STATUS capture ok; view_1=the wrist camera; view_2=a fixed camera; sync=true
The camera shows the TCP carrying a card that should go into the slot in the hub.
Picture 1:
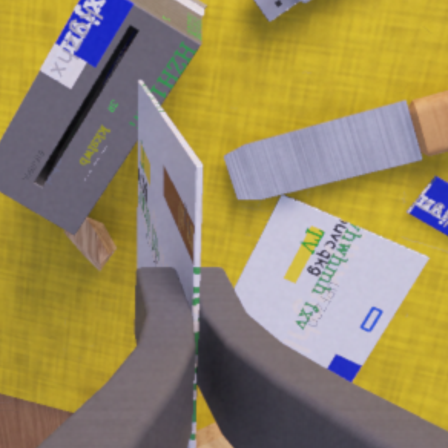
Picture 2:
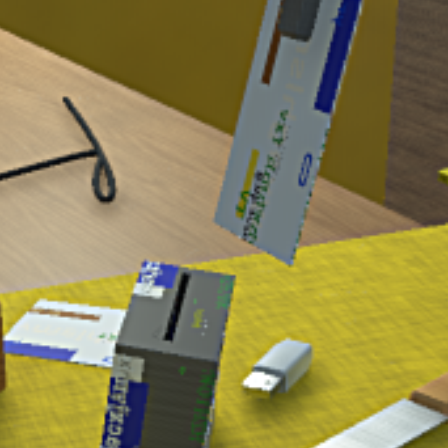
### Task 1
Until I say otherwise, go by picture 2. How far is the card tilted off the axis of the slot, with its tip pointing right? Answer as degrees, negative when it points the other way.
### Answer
-4

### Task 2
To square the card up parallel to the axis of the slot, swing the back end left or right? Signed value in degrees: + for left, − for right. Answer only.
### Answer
4

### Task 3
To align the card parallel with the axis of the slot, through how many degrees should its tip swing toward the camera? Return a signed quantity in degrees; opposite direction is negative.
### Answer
-12

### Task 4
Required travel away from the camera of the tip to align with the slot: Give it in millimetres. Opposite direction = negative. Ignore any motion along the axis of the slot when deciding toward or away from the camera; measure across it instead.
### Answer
0

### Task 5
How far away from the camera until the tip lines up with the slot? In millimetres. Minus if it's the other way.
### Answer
0

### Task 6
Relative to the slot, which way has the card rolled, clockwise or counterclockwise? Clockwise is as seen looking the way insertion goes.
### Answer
Counterclockwise
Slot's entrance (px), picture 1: [83, 110]
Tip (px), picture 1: [139, 186]
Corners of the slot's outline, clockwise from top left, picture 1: [129, 25], [139, 30], [42, 187], [34, 182]
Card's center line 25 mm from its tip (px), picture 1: [149, 216]
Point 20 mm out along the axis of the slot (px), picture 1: [72, 134]
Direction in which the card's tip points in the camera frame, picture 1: [0.00, -0.24, 0.97]
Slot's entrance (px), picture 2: [177, 305]
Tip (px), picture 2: [250, 243]
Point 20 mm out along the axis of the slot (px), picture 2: [185, 253]
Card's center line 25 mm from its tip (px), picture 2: [269, 171]
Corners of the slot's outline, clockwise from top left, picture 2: [182, 272], [190, 274], [172, 341], [163, 339]
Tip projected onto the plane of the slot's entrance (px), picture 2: [237, 315]
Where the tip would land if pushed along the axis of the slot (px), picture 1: [146, 147]

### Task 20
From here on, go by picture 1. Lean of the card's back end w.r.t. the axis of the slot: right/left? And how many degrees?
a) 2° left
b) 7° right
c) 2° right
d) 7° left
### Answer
b

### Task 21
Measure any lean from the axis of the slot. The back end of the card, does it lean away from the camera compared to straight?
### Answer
No

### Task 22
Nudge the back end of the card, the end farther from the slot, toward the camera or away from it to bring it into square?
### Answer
Away from it
